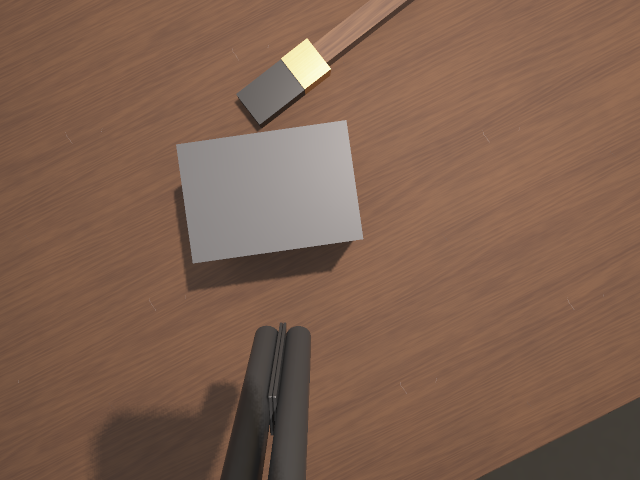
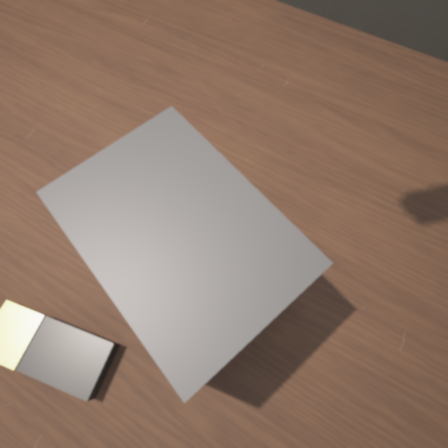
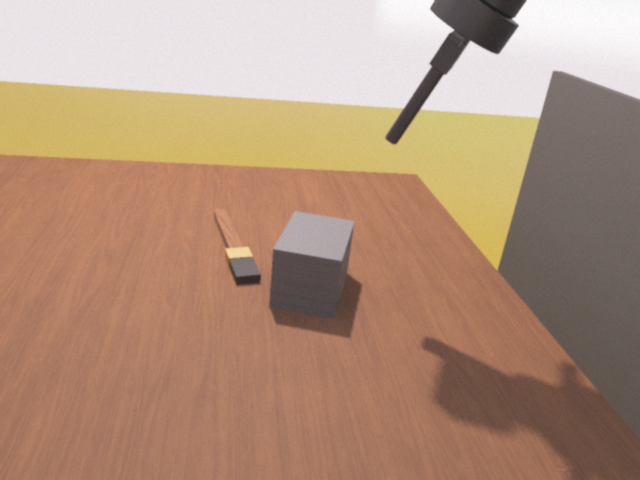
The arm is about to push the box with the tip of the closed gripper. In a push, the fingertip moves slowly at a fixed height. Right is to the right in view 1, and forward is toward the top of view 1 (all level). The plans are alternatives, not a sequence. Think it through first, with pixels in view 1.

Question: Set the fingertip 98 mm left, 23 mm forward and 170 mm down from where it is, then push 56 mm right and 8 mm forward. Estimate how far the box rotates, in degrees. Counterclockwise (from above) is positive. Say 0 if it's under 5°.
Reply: Center of mass: [275, 197]
Path: [173, 256] to [247, 245]
Looking along the push, its line passes 31 mm right of the center of mass.
Pushing on the right turns it counterclockwise.
Answer: 17

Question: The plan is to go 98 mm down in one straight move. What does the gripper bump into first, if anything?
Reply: Path of the gripper's tip: [283, 339] to [298, 300]
Height above the table: 196 mm to 98 mm
Nothing is in the way.
Answer: Nothing
